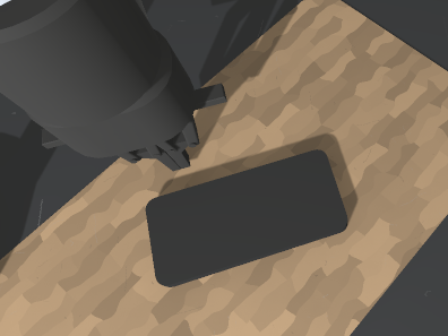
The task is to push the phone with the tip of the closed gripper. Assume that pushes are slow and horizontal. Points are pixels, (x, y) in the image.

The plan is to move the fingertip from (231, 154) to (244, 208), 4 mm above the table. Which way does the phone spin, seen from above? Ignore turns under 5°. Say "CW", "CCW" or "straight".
straight
